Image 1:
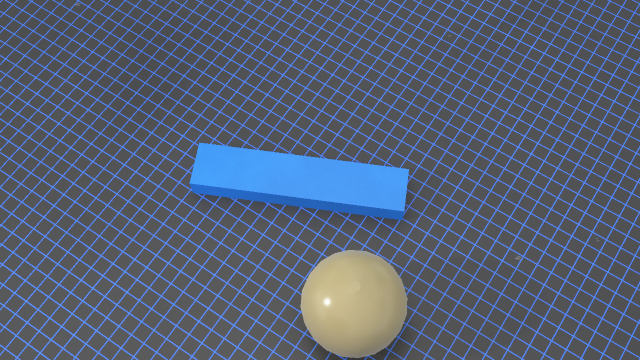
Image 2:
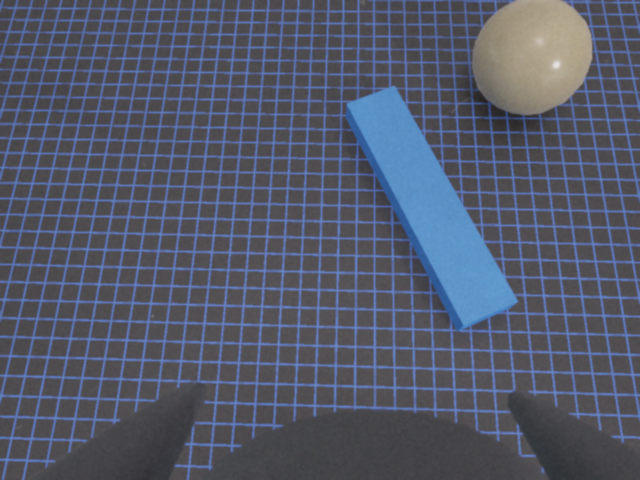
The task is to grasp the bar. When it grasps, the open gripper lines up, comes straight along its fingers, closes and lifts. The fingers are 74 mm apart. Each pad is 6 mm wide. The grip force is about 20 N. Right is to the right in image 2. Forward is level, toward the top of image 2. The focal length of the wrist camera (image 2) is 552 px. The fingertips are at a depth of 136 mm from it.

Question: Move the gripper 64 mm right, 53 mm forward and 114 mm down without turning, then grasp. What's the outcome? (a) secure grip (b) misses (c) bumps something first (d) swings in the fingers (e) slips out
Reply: a
